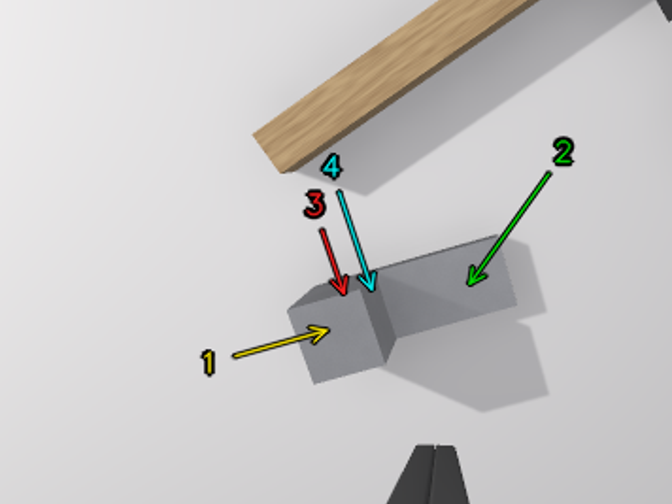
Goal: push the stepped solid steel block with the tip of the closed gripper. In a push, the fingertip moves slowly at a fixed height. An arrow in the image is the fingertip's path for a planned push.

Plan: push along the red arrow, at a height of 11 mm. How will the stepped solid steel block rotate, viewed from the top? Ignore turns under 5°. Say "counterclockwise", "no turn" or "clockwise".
counterclockwise

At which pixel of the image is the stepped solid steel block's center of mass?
(376, 312)

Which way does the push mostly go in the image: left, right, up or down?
down
